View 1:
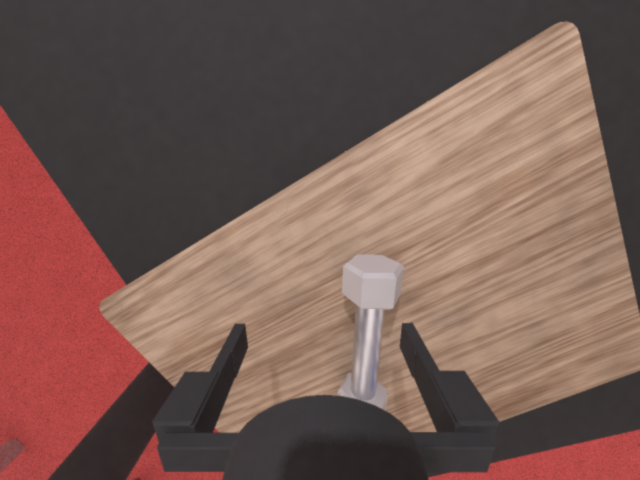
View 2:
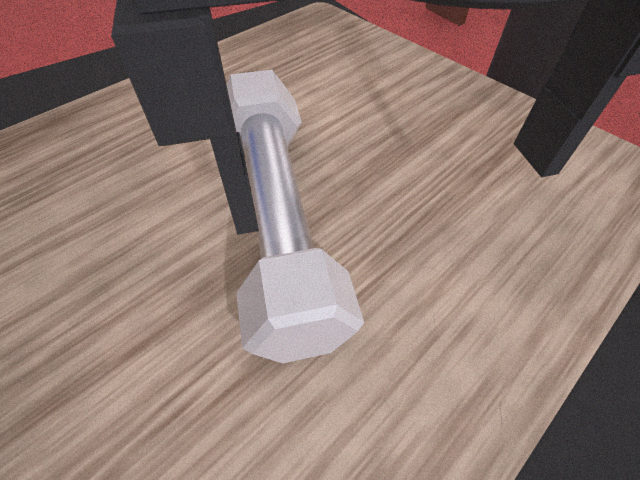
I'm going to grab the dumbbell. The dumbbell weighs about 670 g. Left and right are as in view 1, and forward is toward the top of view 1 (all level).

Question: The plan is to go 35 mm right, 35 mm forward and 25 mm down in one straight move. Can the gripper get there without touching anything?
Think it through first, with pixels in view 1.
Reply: Path of the gripper's tip: (323, 335) to (374, 269)
Height above the table: 68 mm to 43 mm
Nothing is in the way.
Answer: Yes.
